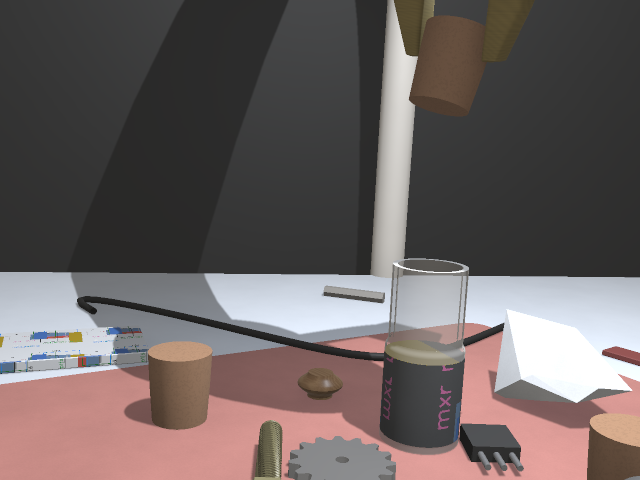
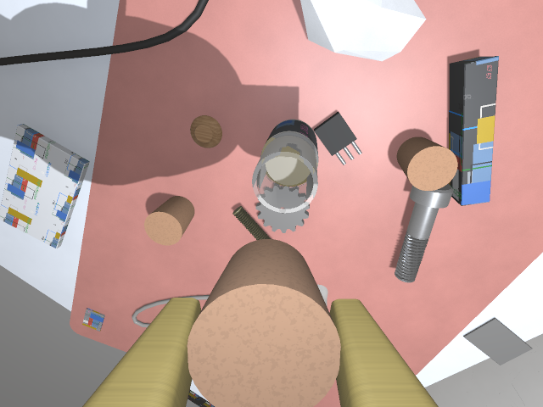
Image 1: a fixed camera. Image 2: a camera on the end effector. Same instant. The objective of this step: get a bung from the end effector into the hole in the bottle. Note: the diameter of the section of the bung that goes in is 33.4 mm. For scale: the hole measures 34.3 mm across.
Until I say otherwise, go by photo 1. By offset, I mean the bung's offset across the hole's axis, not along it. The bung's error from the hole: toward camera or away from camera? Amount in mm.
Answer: Toward camera, 4 mm.
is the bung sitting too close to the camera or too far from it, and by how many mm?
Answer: too close to the camera, 4 mm
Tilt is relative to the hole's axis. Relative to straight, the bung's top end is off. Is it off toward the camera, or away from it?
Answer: away
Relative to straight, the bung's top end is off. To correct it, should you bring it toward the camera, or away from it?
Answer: toward
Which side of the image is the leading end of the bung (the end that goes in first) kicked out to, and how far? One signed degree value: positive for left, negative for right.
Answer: 12°
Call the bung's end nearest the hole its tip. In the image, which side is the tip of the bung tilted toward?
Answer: Left
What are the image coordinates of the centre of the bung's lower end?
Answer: (438, 106)
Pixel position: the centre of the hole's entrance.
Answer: (430, 265)
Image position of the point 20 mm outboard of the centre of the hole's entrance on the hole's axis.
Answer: (433, 227)
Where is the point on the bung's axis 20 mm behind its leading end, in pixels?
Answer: (449, 68)
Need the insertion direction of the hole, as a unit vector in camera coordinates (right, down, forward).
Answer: [-0.04, 0.99, 0.16]
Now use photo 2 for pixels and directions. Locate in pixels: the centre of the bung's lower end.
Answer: (267, 280)
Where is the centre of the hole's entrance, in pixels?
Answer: (284, 183)
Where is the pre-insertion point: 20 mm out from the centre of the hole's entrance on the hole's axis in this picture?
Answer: (281, 197)
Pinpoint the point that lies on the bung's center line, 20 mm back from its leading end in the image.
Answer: (266, 310)
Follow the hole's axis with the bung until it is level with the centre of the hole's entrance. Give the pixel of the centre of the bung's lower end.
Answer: (284, 190)
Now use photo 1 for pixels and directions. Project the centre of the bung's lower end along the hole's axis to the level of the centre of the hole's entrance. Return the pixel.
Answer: (426, 266)
